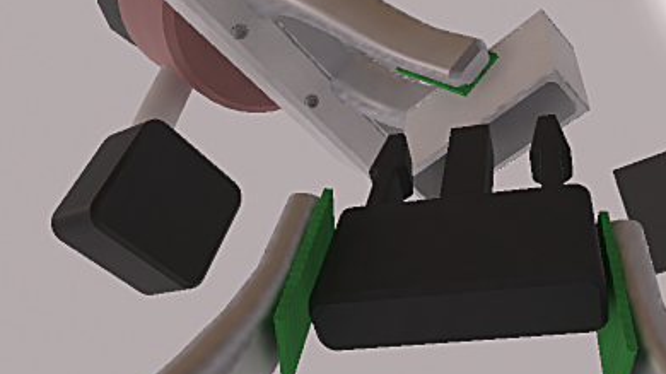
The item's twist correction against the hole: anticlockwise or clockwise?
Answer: The twist correction is anticlockwise.
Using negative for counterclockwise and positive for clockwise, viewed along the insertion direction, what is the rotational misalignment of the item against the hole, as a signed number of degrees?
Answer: +30.3°
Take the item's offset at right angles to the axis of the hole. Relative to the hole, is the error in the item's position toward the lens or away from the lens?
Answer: Toward the lens
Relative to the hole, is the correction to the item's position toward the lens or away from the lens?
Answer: Away from the lens
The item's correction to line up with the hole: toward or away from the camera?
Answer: Away
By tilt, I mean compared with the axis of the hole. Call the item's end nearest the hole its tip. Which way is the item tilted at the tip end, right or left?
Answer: Right
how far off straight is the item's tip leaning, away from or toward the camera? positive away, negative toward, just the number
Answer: +4.1°
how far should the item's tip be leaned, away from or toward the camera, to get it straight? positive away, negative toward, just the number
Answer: -4.1°
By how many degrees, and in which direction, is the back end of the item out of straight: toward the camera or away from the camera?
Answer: 4.1°, toward the camera
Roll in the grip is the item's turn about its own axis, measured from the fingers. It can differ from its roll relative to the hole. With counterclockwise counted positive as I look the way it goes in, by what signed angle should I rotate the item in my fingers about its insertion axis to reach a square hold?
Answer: -13.4°
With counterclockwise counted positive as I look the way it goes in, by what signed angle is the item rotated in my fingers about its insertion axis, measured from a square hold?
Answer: 13.4°
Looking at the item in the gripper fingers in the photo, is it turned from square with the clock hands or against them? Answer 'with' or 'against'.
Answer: against
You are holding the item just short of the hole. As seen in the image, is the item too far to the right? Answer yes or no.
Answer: No
